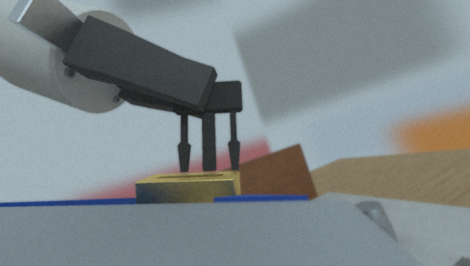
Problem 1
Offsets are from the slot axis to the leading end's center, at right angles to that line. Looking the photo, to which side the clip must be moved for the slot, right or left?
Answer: Left

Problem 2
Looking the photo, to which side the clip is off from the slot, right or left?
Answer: Right

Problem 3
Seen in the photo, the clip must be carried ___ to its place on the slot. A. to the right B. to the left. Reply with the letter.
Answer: B

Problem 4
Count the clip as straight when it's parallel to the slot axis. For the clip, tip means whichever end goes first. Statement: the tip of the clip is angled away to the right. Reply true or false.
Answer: false

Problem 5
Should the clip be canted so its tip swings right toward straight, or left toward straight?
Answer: Right

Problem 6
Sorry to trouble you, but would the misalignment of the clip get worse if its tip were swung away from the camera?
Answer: No

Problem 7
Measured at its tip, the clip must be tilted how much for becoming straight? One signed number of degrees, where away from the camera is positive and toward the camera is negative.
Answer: +9.7°
